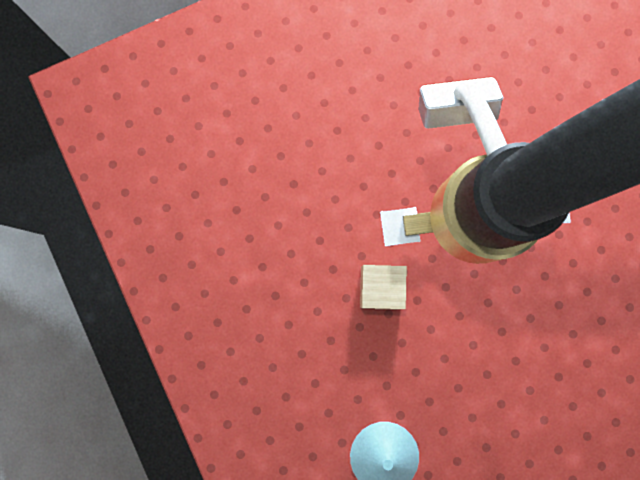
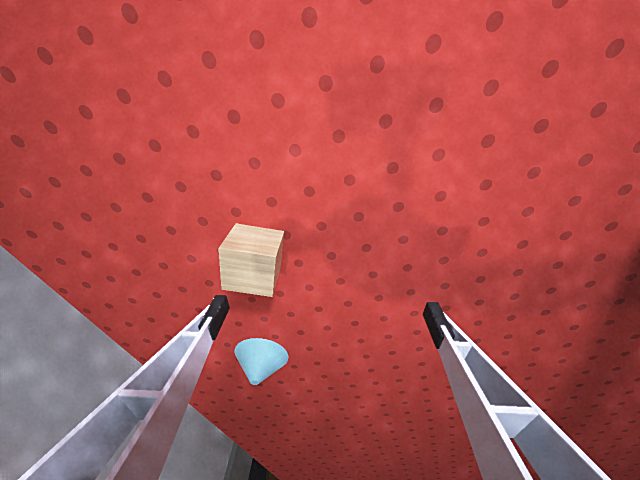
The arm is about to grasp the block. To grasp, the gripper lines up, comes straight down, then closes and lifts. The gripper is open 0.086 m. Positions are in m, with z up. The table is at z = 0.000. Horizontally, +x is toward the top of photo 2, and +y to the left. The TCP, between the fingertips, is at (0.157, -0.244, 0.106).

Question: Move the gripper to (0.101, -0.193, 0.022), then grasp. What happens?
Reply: It's held firmly, and lifts cleanly.

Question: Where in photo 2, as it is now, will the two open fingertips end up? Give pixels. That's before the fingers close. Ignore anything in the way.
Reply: (217, 272) and (316, 275)

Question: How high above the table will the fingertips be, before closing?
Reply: 0.022 m

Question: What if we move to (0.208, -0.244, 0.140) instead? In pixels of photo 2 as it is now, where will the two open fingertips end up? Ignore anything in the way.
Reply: (119, 249) and (540, 261)
